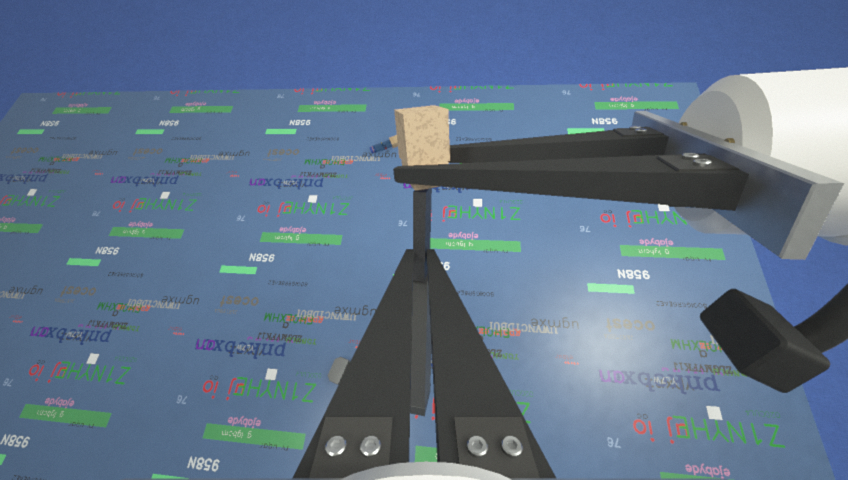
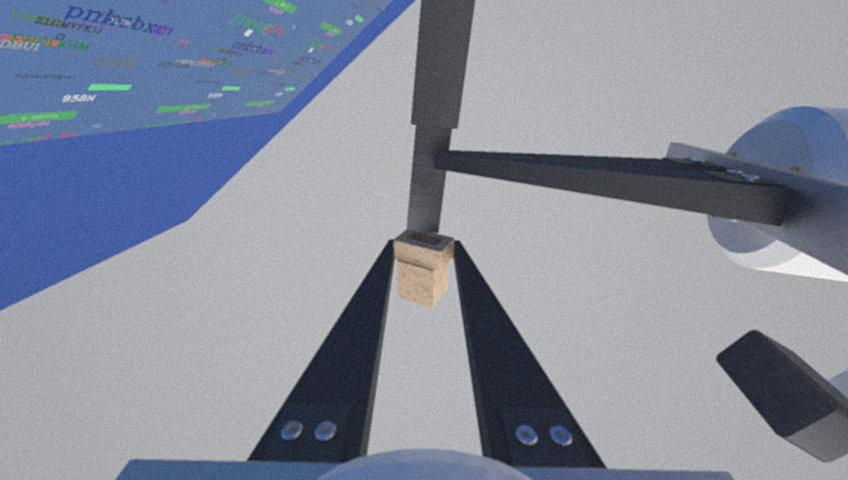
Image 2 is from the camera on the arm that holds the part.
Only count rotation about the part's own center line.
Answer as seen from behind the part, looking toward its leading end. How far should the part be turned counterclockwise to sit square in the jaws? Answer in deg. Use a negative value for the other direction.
-27
